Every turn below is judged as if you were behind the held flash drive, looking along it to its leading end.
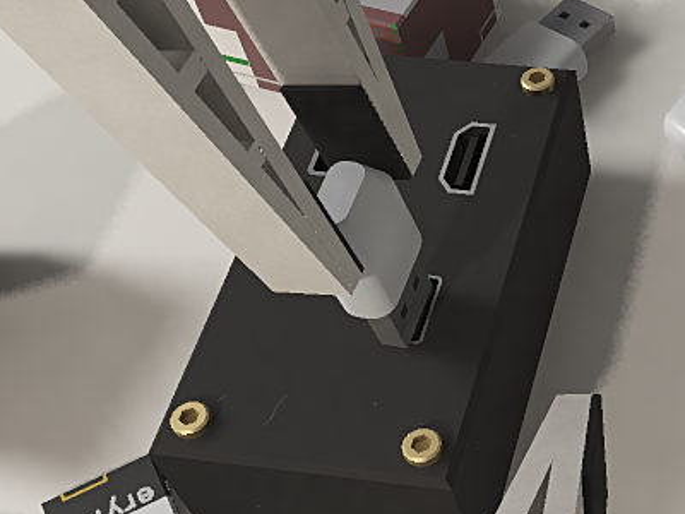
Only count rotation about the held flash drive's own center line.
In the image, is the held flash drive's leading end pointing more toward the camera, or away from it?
Away
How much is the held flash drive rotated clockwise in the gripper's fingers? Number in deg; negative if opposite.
0
